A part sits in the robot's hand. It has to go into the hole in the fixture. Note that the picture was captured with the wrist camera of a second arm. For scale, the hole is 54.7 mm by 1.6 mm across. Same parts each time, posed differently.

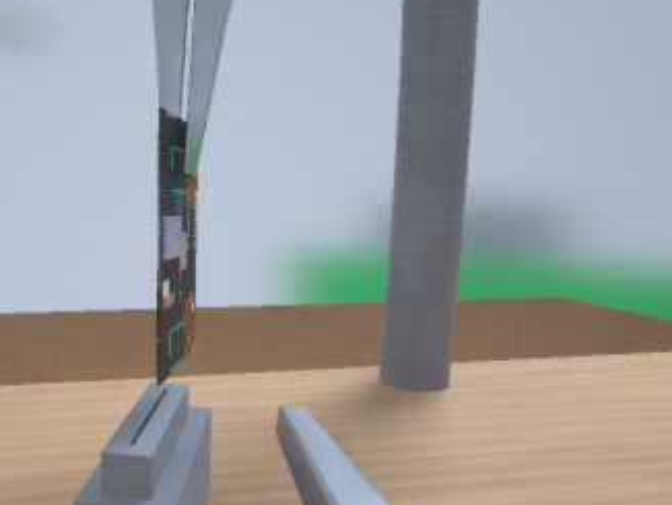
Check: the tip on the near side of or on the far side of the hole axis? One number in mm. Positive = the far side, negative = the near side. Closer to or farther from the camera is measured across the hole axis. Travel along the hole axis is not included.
11.7
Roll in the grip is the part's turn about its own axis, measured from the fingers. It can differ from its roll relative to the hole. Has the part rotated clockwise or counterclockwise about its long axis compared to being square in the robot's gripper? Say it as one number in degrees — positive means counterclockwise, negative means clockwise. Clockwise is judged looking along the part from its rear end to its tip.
-10
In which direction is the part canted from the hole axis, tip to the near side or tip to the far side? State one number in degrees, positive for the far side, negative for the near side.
-2
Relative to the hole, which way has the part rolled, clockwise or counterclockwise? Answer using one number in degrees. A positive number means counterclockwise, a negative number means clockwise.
-4
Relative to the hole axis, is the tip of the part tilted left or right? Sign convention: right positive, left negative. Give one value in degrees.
0

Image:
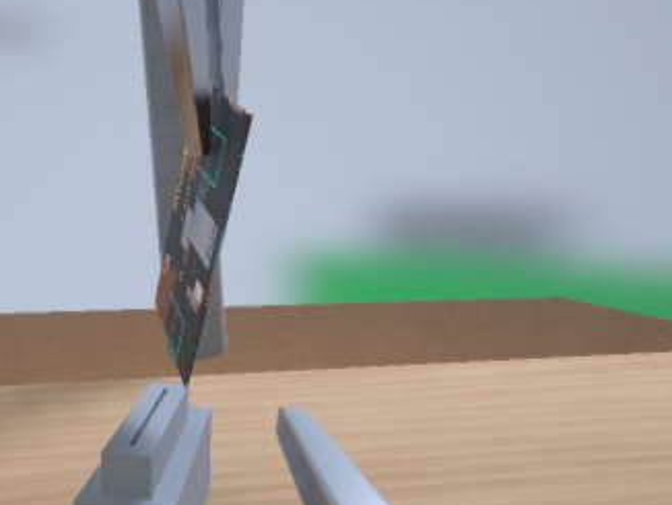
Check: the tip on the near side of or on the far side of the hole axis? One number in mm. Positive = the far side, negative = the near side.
9.7
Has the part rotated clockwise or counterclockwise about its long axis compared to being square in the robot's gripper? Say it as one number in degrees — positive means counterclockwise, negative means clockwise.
-25
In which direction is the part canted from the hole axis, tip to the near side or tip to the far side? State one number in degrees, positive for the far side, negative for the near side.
18
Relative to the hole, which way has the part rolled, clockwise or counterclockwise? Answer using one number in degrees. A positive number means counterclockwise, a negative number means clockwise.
24
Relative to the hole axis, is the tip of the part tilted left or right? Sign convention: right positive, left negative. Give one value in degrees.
-10

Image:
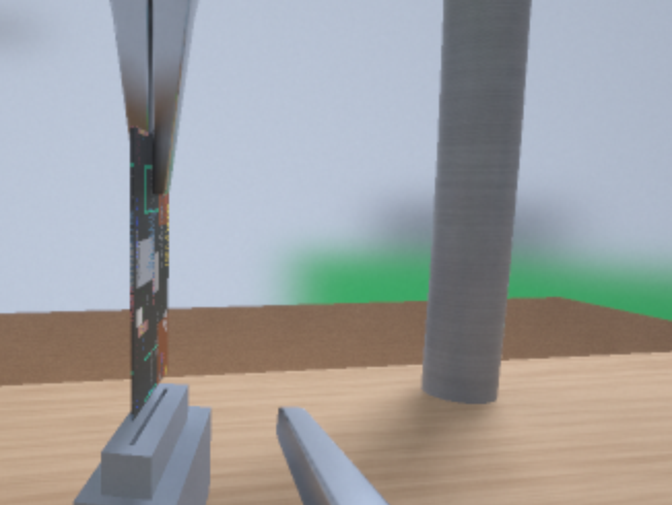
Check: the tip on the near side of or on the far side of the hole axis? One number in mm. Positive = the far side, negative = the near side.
0.0
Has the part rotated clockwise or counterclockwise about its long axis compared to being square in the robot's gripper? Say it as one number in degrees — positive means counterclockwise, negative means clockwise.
0
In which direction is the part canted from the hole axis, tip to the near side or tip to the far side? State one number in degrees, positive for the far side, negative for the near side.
0
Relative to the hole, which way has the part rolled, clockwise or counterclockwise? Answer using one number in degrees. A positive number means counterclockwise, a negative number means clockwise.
0
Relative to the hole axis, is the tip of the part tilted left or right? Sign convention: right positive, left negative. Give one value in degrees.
0

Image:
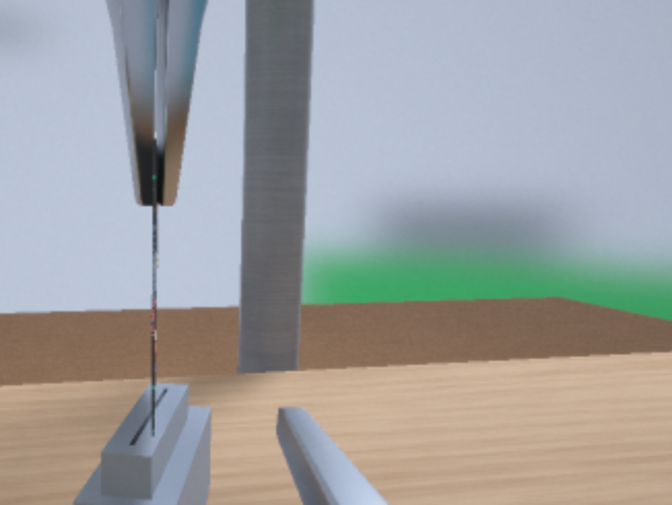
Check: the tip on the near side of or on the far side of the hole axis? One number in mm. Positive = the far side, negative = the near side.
-2.2
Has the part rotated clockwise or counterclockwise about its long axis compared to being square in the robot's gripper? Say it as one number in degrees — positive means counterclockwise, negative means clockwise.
-18
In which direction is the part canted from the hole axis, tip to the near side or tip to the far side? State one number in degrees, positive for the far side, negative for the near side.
0
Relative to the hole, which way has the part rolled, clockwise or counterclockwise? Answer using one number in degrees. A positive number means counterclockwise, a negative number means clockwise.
11
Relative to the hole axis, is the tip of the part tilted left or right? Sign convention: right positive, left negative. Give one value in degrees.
0

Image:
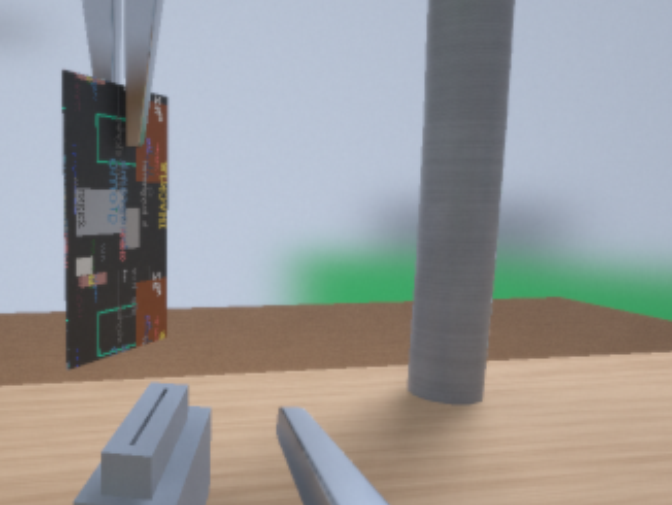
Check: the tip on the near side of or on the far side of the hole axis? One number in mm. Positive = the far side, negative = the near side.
-1.6
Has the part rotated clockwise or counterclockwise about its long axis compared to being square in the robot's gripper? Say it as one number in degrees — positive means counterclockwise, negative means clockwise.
-21
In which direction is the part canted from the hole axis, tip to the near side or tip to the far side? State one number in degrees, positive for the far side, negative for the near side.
-1
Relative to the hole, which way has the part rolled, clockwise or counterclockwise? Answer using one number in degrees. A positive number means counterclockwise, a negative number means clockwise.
-21
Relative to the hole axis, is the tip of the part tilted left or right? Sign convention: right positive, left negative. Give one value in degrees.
0

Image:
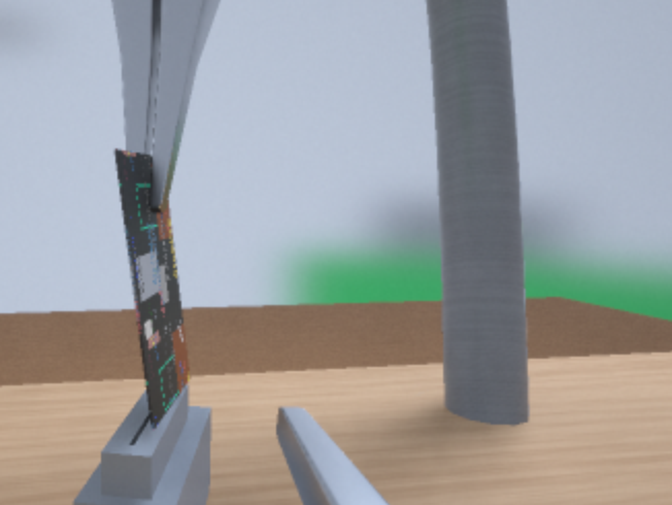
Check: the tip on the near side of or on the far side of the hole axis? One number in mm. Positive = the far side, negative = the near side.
5.4
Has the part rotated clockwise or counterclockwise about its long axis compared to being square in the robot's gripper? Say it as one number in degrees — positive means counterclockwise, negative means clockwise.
0
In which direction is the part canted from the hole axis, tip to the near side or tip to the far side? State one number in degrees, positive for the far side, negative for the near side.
-2
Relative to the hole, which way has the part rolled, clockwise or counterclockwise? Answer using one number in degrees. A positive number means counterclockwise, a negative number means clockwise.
-3
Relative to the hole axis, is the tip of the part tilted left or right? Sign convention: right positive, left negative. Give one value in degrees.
8

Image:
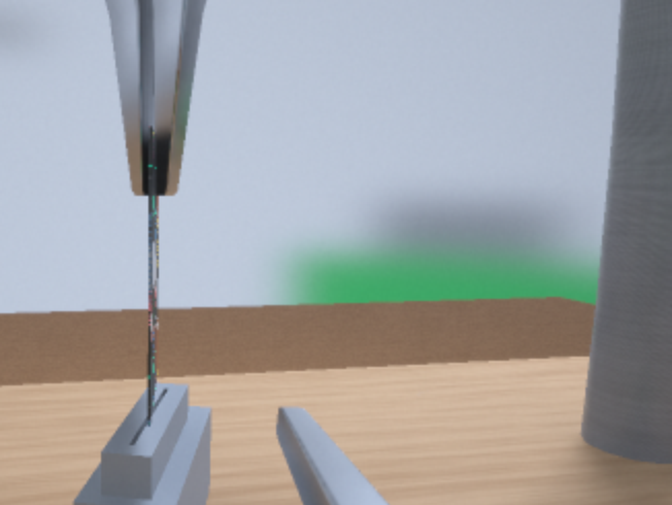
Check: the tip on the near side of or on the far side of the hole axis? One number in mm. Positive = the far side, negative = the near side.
-2.6
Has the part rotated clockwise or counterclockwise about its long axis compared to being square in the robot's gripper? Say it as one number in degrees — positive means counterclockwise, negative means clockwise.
30
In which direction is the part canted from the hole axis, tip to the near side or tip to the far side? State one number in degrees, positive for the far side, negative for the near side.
0
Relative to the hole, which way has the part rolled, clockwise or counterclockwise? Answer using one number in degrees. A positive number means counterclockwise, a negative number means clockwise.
10
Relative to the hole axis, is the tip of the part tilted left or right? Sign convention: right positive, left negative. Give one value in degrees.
0
